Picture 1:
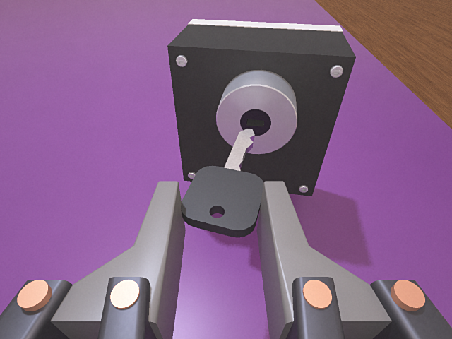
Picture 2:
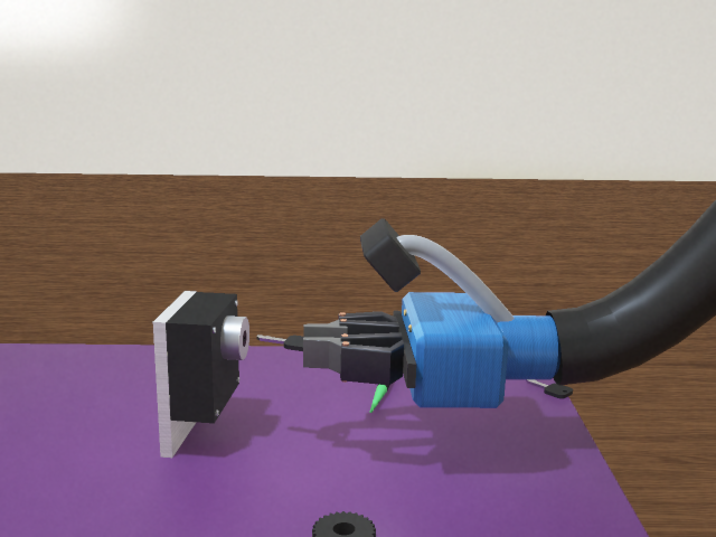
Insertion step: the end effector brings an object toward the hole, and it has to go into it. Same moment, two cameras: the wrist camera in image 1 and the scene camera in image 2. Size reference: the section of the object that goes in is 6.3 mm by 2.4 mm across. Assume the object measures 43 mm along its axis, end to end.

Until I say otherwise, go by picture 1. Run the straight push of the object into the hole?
No. Tilt the object's rear end 7 degrees to the right and 3 degrees toward the viewer, pivoting on its tip. Move the object 1.7 mm to the right and 2.2 mm away from the viewer. Then slide it straight in.
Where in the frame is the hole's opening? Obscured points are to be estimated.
x=255, y=122
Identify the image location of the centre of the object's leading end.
x=249, y=131
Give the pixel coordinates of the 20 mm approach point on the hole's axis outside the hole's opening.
x=250, y=154
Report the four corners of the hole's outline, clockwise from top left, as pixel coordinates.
x=247, y=119, x=264, y=120, x=263, y=126, x=246, y=125
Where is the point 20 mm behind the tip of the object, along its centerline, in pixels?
x=235, y=168
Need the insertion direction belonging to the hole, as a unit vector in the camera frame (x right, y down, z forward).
[0.17, -0.64, 0.75]
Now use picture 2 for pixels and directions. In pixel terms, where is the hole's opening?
x=244, y=338
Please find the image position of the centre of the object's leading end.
x=257, y=337
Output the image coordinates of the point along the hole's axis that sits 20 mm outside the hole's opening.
x=271, y=340
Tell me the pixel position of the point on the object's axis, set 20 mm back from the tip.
x=283, y=340
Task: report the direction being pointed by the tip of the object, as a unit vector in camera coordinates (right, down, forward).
[-0.97, -0.12, 0.22]
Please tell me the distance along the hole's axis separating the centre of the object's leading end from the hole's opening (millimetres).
9.8
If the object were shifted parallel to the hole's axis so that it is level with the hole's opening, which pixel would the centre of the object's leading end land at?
x=244, y=336
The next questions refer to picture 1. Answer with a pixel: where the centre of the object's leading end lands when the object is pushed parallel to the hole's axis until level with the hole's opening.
x=252, y=117
